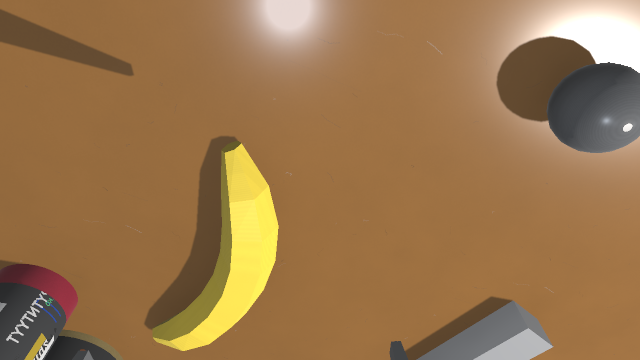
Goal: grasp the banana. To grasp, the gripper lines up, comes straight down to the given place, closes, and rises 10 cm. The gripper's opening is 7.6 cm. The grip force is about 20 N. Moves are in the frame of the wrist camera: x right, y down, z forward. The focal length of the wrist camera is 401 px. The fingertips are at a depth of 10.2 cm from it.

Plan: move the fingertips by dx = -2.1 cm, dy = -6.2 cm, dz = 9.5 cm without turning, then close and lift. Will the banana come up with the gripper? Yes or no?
No

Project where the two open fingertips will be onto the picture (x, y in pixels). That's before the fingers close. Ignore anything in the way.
(159, 145) and (314, 141)

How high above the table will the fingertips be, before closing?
0.5 cm
